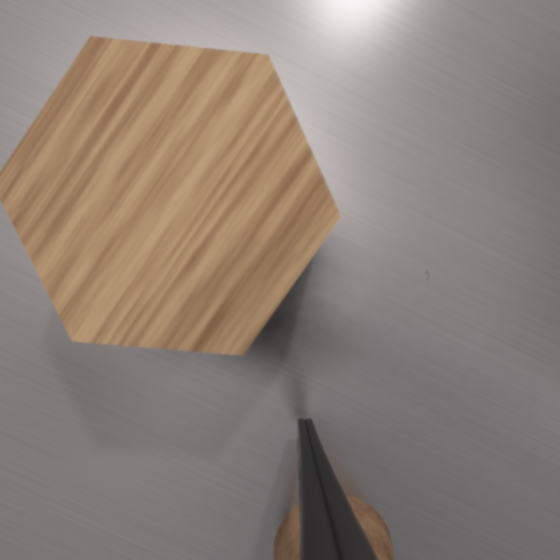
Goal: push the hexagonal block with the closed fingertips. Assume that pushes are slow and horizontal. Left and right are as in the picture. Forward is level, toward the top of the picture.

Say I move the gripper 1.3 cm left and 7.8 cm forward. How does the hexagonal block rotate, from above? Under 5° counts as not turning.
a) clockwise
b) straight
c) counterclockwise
c
